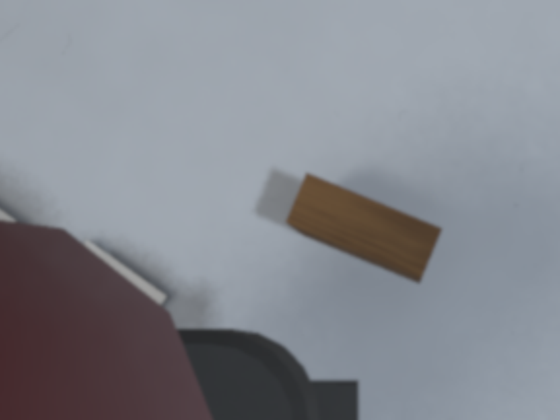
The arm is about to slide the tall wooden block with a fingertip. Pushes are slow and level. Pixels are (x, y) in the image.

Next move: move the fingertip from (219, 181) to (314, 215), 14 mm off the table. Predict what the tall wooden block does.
It slides along with almost no turn.
